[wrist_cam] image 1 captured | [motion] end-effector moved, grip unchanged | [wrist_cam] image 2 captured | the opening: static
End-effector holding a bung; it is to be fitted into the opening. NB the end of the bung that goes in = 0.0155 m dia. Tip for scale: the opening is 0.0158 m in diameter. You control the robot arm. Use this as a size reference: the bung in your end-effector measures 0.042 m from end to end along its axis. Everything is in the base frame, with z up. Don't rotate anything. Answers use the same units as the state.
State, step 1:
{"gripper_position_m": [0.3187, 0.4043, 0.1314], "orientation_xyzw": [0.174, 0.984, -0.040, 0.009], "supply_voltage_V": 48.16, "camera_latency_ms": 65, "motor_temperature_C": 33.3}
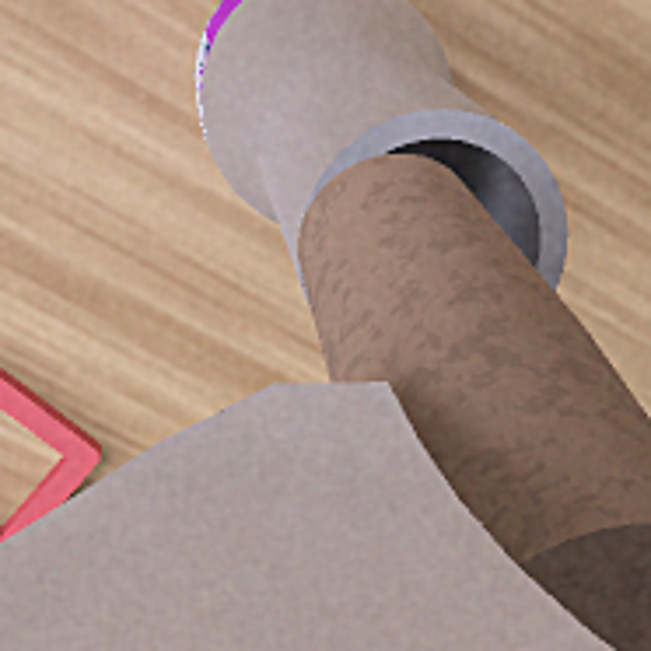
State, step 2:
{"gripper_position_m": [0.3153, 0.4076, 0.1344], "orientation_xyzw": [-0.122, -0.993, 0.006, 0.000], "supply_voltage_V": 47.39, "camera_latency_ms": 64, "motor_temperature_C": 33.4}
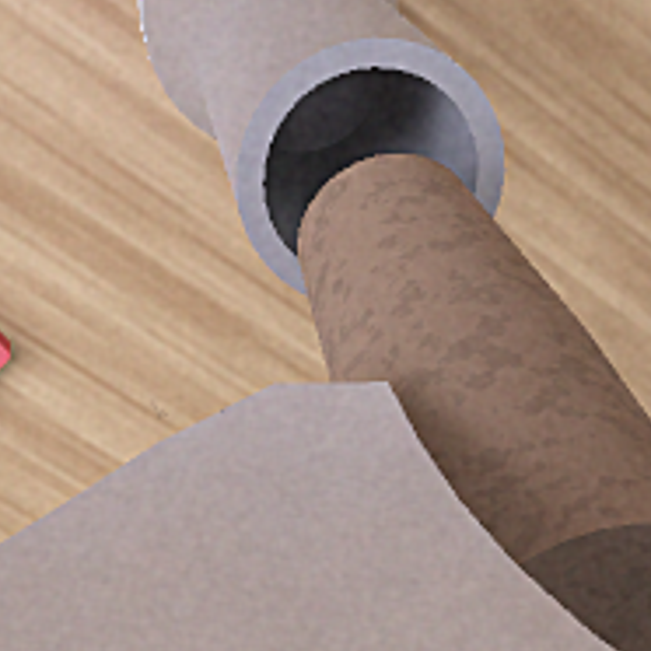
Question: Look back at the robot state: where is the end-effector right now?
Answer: [0.3153, 0.4076, 0.1344]
